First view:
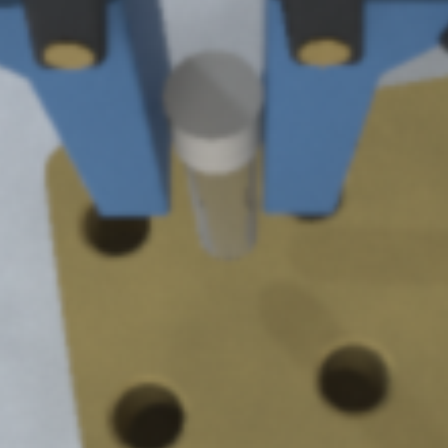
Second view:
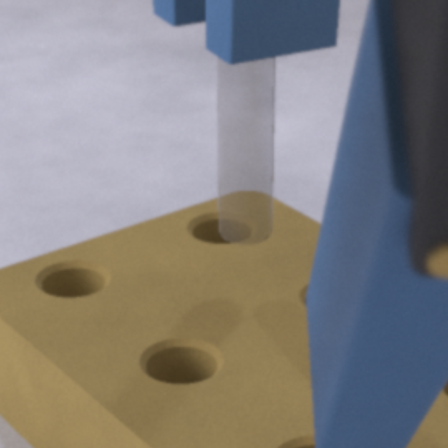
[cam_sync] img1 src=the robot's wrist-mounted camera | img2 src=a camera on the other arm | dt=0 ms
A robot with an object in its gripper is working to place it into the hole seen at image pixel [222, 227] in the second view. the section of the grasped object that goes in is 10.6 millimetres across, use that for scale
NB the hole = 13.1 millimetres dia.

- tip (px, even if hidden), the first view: (228, 233)
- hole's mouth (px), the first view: (116, 222)
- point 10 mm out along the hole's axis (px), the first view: (109, 203)
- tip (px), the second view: (245, 233)
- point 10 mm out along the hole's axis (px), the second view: (222, 185)
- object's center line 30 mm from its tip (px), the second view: (246, 88)
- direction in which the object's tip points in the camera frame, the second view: [0.02, 0.84, 0.54]
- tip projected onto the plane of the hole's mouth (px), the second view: (244, 276)
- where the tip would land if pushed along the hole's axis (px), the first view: (230, 250)

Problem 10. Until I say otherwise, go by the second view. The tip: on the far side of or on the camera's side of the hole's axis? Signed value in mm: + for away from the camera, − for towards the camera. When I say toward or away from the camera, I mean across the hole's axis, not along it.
-21.9

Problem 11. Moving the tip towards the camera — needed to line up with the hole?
no

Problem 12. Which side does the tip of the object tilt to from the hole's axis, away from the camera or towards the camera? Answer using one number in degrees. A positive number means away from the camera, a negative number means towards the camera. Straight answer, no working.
0

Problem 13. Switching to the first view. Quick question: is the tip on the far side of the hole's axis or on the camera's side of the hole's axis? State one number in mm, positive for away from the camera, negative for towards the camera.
-10.8

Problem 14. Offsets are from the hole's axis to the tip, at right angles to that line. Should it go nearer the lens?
No
